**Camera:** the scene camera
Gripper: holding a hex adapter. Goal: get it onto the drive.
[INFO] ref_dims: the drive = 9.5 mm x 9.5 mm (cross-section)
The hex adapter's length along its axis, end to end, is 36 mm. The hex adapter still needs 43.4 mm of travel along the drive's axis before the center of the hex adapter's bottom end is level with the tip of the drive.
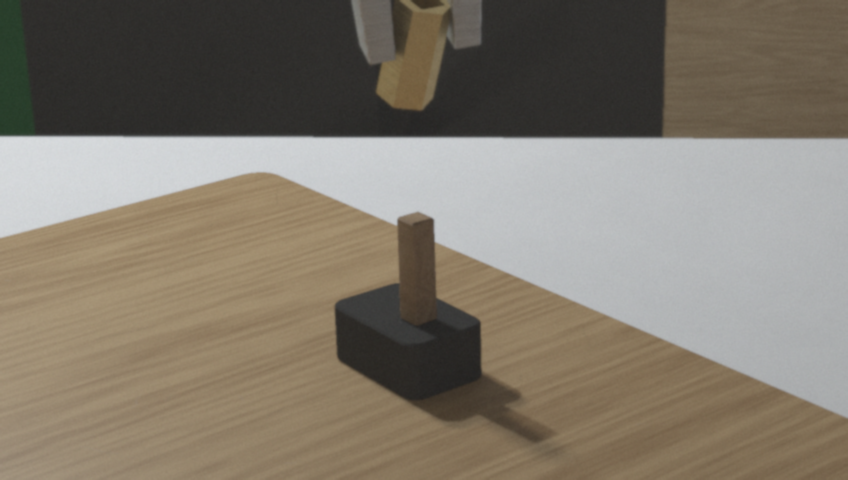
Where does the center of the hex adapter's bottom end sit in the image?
[404, 96]

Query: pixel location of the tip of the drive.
[415, 217]

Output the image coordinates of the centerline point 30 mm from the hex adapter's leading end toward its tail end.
[421, 16]

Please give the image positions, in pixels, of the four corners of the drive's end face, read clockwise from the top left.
[398, 216], [418, 211], [432, 217], [413, 223]

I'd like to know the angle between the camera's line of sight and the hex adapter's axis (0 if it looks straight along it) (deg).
60 degrees

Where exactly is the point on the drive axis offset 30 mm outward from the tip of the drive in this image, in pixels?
[412, 132]

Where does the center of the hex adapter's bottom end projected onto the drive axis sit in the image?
[411, 94]

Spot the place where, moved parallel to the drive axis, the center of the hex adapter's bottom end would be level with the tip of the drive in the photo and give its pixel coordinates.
[408, 219]

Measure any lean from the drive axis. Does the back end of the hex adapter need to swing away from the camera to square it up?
Yes

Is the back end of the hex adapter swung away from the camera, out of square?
No

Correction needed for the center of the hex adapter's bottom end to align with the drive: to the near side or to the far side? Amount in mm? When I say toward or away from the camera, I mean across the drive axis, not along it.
Far side, 2.1 mm

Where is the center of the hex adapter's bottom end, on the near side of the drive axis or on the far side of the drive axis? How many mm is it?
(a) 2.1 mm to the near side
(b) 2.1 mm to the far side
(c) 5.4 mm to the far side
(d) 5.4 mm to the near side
a

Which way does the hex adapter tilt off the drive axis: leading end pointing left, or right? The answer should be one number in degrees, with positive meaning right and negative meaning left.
-12

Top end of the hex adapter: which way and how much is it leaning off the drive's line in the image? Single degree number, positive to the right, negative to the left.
12°

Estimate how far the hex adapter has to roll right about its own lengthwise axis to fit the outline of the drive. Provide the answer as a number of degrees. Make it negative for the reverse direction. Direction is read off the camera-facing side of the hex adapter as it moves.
-2

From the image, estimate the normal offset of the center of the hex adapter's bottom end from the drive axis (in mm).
3.2 mm
